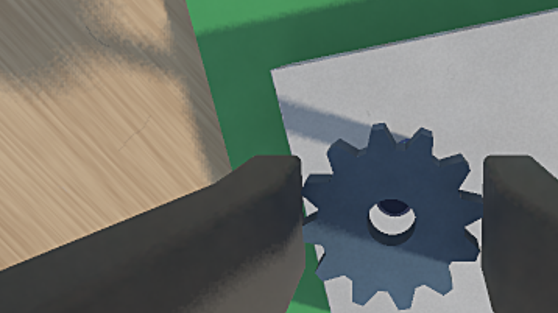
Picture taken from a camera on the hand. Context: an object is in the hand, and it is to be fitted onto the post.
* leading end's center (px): [392, 211]
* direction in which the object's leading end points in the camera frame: [0.00, -0.28, 0.96]
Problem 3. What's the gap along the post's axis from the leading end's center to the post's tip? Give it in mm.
Unclear when looking along the axis: roughly 0 to 8 mm. A side view would settle it.
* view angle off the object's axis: 15 degrees
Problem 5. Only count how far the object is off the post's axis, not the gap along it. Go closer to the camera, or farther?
Closer.
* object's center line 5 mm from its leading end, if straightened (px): [390, 218]
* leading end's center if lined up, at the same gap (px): [393, 202]
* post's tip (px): [394, 198]
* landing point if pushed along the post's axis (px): [393, 207]
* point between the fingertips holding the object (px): [392, 214]
